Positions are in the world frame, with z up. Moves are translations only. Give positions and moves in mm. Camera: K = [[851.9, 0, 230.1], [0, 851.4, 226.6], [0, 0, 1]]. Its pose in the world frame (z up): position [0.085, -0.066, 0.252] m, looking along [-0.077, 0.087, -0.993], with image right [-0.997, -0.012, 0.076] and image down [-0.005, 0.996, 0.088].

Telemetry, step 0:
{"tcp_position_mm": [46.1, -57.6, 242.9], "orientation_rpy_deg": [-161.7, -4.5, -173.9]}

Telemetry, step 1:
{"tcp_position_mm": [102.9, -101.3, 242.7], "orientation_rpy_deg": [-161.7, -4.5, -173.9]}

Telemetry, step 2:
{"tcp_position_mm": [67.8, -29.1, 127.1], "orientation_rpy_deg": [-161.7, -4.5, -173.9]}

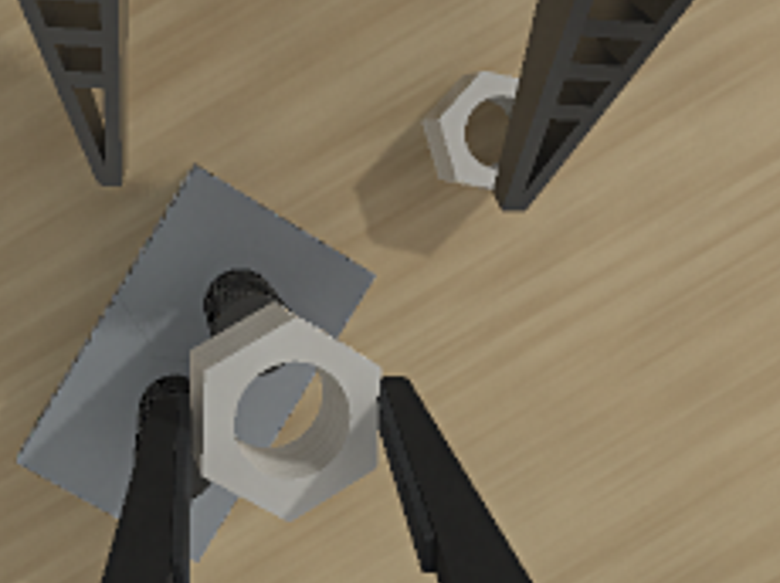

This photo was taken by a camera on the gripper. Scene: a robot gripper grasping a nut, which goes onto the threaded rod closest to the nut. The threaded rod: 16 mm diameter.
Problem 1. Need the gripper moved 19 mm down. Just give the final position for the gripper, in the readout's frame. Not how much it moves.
[67.8, -29.1, 108.1]
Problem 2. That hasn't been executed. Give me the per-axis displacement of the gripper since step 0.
[21.7, 28.5, -115.8]
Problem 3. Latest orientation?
[-161.7, -4.5, -173.9]
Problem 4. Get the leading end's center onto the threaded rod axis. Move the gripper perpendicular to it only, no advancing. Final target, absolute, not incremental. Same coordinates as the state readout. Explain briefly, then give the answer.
Now at [67.8, -29.1, 127.1]
Move by [0.1, -4.6, 0.0]
x: 67.8 + 0.1 = 67.9
y: -29.1 - 4.6 = -33.7
z: 127.1 + 0.0 = 127.1
Answer: [67.9, -33.7, 127.1]
